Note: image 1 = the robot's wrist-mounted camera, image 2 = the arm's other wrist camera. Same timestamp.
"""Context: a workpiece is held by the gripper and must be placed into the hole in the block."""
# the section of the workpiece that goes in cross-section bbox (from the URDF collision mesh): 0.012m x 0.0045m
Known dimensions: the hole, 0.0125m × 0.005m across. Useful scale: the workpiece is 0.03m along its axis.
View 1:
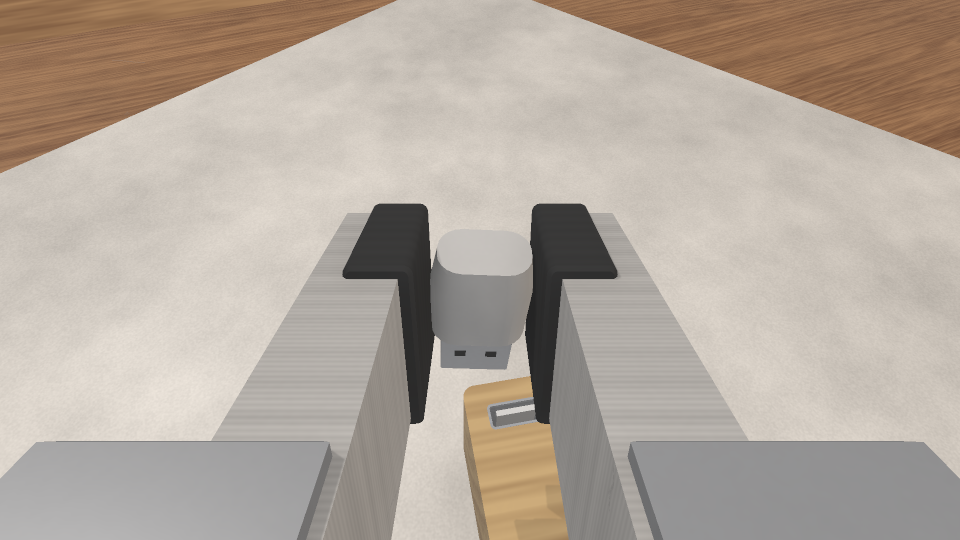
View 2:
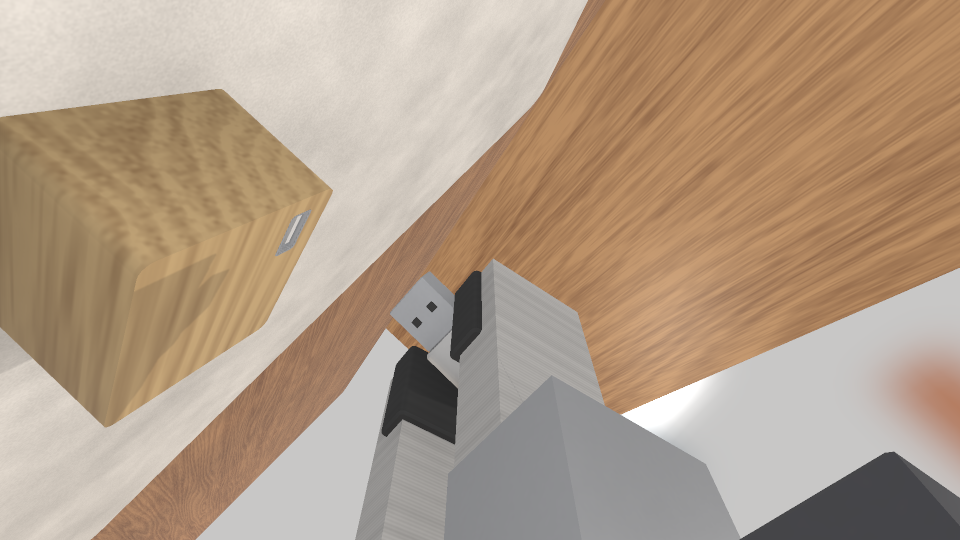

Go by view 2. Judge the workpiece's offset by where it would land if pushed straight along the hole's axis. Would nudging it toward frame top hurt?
Yes

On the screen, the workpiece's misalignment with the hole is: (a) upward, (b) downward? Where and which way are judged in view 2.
(a) upward

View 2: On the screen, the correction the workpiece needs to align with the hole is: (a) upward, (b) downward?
(b) downward

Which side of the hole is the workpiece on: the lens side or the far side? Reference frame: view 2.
the lens side

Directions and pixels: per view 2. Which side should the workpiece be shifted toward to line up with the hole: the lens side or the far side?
the far side

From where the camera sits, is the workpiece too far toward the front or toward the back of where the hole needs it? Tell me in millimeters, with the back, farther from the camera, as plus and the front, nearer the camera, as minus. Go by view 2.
-8 mm
